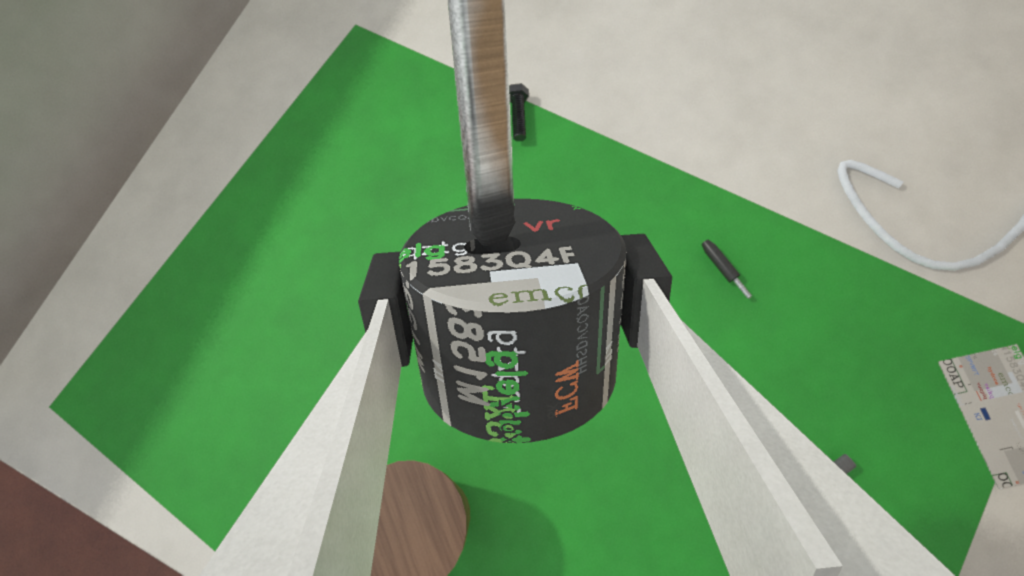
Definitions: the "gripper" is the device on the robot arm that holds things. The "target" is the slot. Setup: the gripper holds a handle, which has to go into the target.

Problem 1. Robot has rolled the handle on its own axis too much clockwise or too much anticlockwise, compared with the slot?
anticlockwise

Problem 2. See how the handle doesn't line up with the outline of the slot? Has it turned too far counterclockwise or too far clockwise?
counterclockwise
